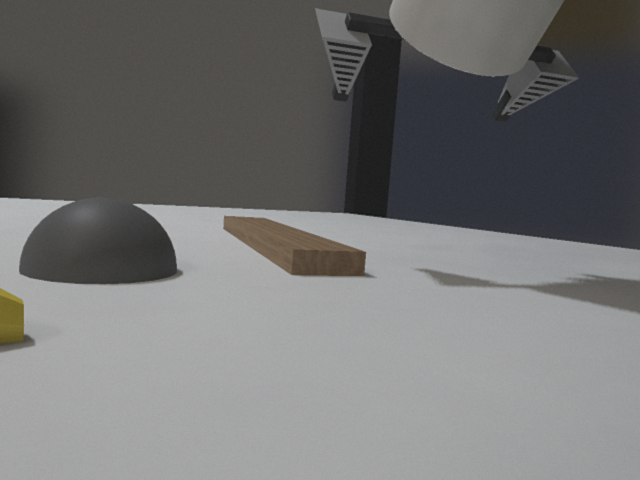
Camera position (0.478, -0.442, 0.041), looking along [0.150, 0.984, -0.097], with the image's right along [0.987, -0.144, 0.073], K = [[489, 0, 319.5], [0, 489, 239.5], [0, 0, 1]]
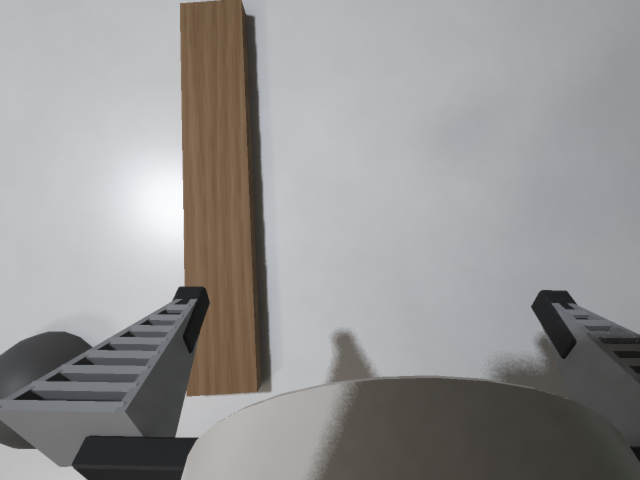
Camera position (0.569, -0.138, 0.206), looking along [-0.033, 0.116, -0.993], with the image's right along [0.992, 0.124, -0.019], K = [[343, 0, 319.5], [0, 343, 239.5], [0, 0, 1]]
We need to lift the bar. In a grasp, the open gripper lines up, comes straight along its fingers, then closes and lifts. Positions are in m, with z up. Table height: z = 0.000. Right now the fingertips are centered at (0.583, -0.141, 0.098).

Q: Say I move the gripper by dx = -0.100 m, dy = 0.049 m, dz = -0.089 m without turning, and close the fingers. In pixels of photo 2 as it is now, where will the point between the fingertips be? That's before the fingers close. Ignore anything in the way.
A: (192, 185)

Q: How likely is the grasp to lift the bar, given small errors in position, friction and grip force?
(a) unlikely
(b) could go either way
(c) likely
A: c

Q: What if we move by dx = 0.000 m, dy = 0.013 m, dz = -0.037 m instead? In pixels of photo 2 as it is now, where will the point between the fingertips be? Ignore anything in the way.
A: (362, 260)

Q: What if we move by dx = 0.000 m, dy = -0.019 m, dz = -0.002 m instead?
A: (362, 358)

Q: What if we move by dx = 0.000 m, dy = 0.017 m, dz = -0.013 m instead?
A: (370, 246)
